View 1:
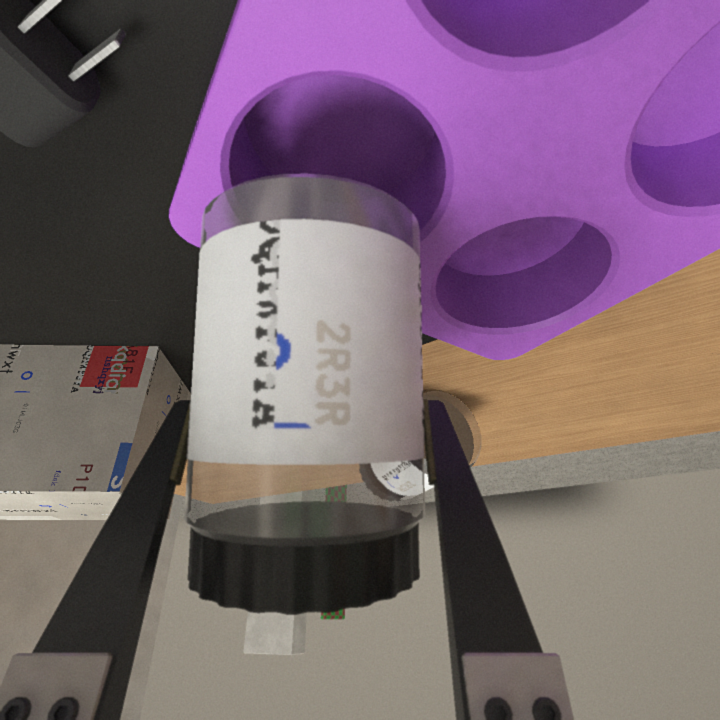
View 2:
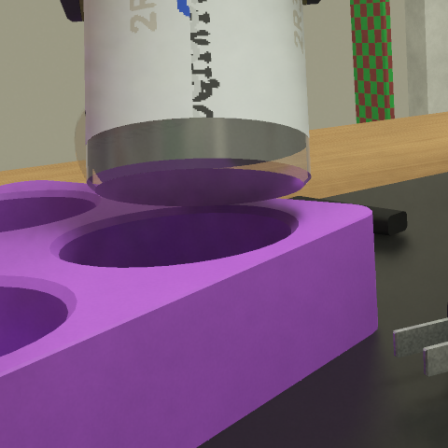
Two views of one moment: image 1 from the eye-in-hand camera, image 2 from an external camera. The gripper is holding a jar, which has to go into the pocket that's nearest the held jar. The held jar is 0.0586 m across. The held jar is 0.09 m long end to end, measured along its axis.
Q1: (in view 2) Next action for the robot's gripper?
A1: Tilt the jar's back end 4.0° left and 21.0° closer to the camera, pivoting on its leading end. Shift the jar 8 mm left and 3 mm closer to the camera. Then slide it straight in.
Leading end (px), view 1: (313, 228)
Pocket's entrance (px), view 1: (338, 191)
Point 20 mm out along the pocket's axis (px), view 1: (336, 243)
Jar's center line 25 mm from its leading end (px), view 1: (311, 316)
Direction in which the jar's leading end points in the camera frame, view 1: [0.00, -0.99, 0.15]
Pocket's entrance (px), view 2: (176, 232)
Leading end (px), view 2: (200, 189)
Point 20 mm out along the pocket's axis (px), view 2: (168, 156)
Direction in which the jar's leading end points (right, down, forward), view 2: [0.05, 0.99, -0.14]
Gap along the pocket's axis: 10 mm
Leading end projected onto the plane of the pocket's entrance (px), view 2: (204, 226)
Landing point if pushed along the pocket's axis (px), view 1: (315, 203)
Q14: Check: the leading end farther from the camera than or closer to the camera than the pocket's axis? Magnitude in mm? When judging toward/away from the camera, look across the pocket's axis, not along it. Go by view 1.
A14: 5 mm farther
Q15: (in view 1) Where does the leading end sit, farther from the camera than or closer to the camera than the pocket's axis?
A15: Farther
